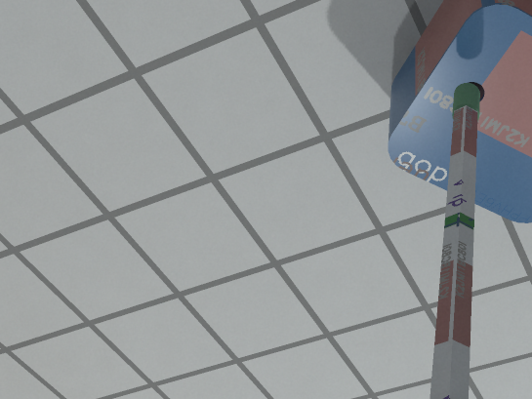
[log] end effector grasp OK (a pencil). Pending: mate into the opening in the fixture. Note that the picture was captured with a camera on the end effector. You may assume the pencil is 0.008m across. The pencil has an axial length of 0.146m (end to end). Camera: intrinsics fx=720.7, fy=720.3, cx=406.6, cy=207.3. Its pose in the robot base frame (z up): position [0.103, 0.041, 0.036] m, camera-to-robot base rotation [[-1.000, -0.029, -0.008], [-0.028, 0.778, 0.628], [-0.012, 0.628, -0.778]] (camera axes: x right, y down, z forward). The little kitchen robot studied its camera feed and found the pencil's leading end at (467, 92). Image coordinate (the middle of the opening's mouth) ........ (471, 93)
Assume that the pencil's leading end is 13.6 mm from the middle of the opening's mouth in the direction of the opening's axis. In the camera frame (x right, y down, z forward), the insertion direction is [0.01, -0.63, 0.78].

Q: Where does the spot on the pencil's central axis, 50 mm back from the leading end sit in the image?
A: (461, 189)
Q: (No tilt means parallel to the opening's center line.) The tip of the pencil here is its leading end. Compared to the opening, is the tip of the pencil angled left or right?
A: Right.
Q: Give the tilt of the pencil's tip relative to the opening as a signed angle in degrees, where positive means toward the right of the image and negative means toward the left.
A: +5°
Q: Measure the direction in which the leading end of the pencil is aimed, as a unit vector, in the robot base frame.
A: [-0.08, 0.01, -1.00]
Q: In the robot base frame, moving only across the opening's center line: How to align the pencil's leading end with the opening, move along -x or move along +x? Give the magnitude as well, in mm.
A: -x, 2.8 mm
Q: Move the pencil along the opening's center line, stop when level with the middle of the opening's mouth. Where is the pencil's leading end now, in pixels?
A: (464, 71)
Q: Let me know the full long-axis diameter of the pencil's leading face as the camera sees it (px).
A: 19 px
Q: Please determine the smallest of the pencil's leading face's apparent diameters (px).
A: 17 px
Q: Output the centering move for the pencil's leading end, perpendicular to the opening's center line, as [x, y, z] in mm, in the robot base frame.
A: [-2.8, 8.0, 0.0]
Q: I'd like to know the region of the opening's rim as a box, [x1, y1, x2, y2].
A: [458, 81, 484, 104]
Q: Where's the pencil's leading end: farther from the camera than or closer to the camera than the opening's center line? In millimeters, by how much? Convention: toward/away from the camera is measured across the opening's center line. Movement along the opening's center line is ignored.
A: Closer, 8.3 mm
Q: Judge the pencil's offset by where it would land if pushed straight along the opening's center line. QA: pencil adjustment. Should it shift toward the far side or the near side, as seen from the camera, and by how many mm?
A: Far side, 8.3 mm
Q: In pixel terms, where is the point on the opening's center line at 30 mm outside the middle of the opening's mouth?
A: (477, 144)
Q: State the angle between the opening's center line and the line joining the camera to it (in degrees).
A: 30°
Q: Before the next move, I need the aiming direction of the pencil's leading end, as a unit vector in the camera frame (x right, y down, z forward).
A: [0.09, -0.61, 0.78]
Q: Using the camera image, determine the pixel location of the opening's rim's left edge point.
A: (458, 95)
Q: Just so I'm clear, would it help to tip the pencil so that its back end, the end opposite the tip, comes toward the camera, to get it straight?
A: No
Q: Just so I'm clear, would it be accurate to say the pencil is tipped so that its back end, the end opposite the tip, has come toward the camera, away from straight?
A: Yes
